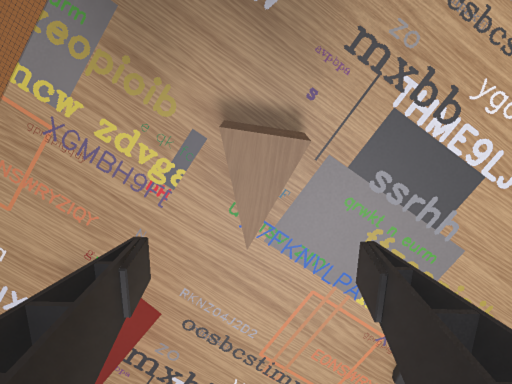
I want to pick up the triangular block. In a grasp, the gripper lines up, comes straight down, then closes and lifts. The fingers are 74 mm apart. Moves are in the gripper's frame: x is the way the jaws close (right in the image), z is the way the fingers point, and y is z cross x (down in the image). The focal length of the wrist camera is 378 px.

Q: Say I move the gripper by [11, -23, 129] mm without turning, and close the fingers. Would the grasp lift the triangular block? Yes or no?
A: Yes

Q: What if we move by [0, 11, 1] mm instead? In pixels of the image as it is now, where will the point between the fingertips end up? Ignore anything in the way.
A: [253, 286]

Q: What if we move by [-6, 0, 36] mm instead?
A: [241, 222]

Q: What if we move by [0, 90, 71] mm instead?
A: [252, 339]

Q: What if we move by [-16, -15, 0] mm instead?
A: [207, 221]
